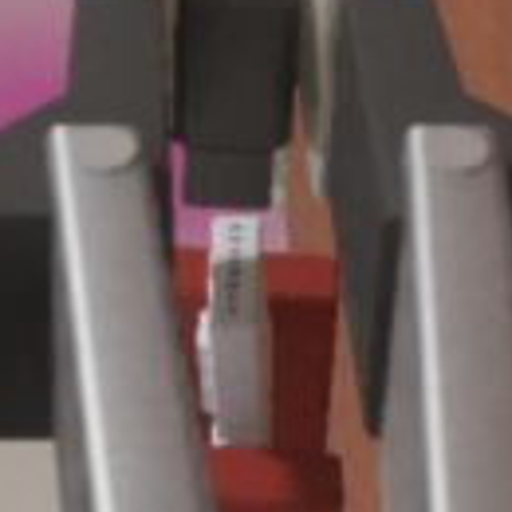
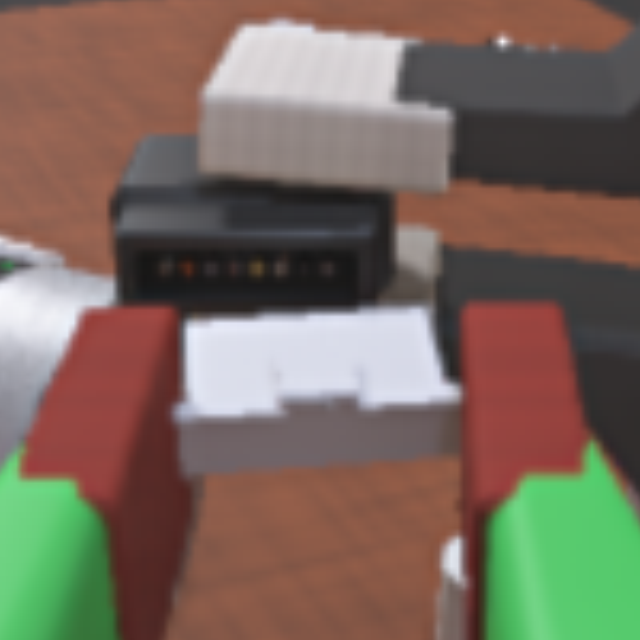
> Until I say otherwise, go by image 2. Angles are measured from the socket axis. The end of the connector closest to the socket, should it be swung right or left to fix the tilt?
It should be swung right.

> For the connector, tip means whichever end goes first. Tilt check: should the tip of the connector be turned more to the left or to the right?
right

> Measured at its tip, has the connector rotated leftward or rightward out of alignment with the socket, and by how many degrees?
Leftward, 8°

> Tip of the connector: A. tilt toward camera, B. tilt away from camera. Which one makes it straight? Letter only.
B

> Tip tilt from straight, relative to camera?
5° toward the camera.

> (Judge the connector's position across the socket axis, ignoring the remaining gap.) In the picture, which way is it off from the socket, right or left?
right

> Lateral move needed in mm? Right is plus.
-6.0 mm

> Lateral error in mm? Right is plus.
6.0 mm
